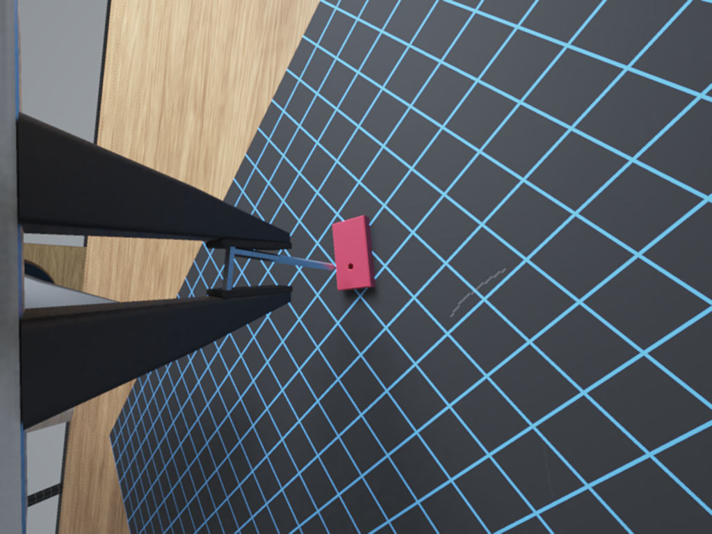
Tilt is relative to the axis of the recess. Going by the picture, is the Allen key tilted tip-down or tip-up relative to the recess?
tip-down
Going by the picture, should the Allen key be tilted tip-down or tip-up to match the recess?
tip-up
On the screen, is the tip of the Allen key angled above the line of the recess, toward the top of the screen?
No
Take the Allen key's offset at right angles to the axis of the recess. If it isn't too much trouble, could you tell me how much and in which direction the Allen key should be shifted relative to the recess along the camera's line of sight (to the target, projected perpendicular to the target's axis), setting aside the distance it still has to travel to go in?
4.1 mm toward the camera
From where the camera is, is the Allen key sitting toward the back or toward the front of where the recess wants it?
back
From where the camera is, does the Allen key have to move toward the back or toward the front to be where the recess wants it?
front
